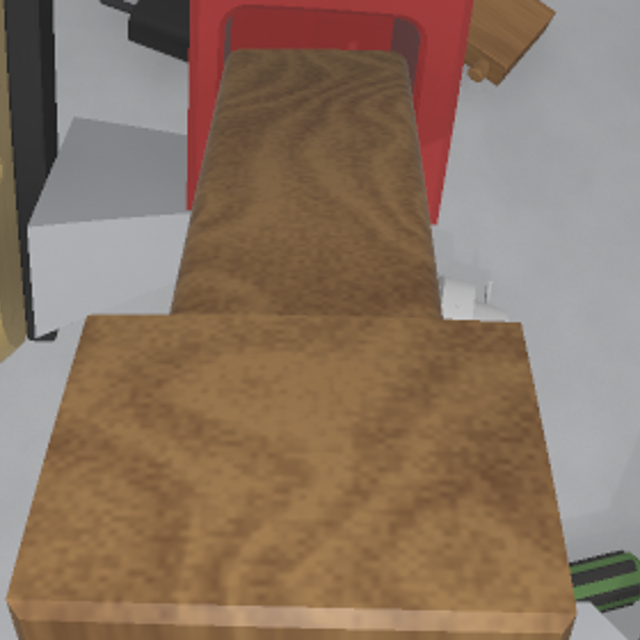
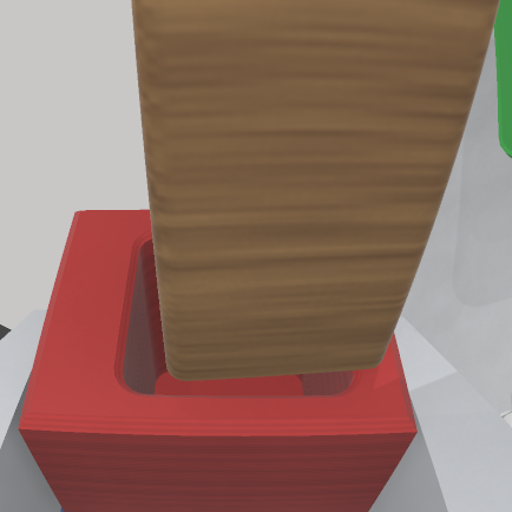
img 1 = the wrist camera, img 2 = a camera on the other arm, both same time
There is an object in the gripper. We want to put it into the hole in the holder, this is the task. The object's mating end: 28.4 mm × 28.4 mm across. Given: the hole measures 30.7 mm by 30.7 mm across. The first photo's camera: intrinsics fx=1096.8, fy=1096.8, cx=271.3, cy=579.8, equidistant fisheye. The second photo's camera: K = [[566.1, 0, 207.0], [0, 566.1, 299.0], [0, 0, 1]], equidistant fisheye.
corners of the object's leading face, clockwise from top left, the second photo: (172, 238), (334, 231), (374, 365), (176, 378)
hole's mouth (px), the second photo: (237, 301)
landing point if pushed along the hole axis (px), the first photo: (316, 123)
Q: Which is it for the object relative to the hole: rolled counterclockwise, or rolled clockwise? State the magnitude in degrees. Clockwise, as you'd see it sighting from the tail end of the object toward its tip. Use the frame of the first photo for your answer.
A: 4° counterclockwise
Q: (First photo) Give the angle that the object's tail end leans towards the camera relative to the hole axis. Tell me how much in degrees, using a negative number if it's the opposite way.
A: 1
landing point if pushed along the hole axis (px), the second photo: (265, 301)
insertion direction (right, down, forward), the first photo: [0.01, -0.75, 0.66]
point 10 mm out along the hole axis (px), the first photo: (319, 127)
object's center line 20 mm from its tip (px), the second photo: (277, 183)
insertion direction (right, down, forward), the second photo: [0.00, 0.68, 0.73]
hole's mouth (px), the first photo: (317, 101)
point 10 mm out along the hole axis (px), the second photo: (240, 249)
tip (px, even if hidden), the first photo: (316, 126)
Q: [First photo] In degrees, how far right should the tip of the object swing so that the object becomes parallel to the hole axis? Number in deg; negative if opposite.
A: -2
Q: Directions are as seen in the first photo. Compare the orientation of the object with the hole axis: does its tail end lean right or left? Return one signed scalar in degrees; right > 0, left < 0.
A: -2
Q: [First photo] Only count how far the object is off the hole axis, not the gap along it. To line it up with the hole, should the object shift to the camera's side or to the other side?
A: the camera's side
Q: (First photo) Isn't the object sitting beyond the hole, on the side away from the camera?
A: Yes
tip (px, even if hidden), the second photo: (265, 296)
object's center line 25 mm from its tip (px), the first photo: (313, 198)
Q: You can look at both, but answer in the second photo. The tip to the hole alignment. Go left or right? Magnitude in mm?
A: 4.0 mm left
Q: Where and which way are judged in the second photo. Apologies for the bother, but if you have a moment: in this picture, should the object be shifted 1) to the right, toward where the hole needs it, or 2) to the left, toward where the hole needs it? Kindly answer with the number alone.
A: 2
